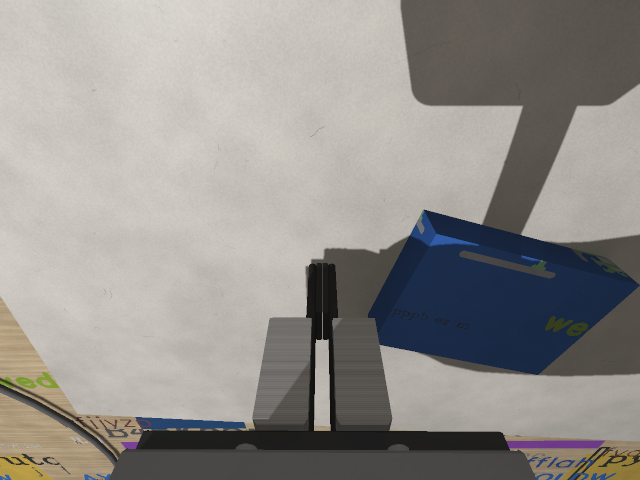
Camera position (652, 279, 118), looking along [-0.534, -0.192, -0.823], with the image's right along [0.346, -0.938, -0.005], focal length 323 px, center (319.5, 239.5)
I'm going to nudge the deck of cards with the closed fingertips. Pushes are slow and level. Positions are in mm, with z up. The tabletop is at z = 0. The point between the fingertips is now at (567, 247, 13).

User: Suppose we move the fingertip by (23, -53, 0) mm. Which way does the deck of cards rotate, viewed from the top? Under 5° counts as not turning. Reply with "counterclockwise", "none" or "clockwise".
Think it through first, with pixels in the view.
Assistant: The push goes from (322, 276) to (458, 270).
In the view, it goes mostly right.
The center of mass is at (487, 301). Projected to the push's height, it's at (491, 308).
The push's line passes above the center of mass.
Pushing right, above the center of mass, turns it clockwise.
Answer: clockwise

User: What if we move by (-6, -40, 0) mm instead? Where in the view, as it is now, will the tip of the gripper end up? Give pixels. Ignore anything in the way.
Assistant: (398, 308)

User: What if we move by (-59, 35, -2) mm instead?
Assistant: (217, 337)

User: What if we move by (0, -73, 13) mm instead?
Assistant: (479, 341)

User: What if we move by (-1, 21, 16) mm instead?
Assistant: (267, 293)
